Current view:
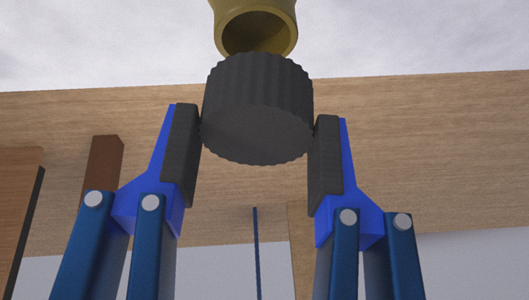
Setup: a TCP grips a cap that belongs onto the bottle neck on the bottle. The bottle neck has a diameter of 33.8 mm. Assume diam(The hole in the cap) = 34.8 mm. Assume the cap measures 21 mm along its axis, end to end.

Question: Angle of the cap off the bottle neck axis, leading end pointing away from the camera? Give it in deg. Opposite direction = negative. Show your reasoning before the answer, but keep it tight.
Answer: Leading end at (259, 90)
20 mm back along its center line: (256, 136)
If it were straight, that would be at (263, 136)
The difference has a component of 0.8 px toward the camera
At about 1.5 px/mm, that's 0.8 / 1.5 = 0.5 mm
Its back end leans asin(0.5 / 20) = 1° that way, so its leading end points away from the camera
Final answer: 1
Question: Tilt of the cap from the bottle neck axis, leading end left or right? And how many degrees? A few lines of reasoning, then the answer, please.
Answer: Leading end at (259, 90)
20 mm back along its center line: (256, 136)
If it were straight, that would be at (263, 136)
The difference has a component of 6.8 px left
At about 2.91 px/mm, that's 6.8 / 2.91 = 2.3 mm
Its back end leans asin(2.3 / 20) = 7° that way, so its leading end points right
Final answer: 7° right
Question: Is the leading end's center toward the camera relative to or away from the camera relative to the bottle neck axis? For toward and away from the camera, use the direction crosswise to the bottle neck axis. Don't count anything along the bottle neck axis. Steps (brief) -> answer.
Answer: Leading end at (259, 90), bottle neck at (256, 39)
Gap along the axis ≈ 23.6 mm
Pushed straight on, it lands at (256, 44)
Its miss has a component of 4.4 px away from the camera
Scale that way ≈ 1.88 px/mm
Offset = 4.4 / 1.88 = 2.3 mm
Final answer: Away
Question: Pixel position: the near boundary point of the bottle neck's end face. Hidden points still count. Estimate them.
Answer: (253, 5)
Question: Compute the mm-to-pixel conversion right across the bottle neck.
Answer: 2.5
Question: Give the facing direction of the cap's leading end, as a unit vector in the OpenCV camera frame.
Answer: [0.05, -0.86, 0.50]
